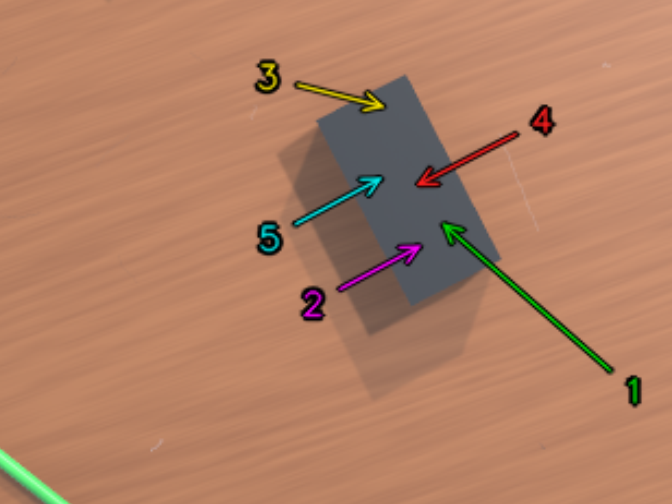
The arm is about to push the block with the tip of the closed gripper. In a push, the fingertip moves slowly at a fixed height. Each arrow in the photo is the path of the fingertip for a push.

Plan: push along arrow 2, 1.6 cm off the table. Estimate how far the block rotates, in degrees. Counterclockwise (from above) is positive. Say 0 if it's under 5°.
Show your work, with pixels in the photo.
The push goes from (339, 289) to (418, 246).
In the photo, it goes mostly right.
The center of mass is at (408, 189).
The push's line passes below the center of mass.
Pushing right, below the center of mass, turns it counterclockwise.
Answer: 22
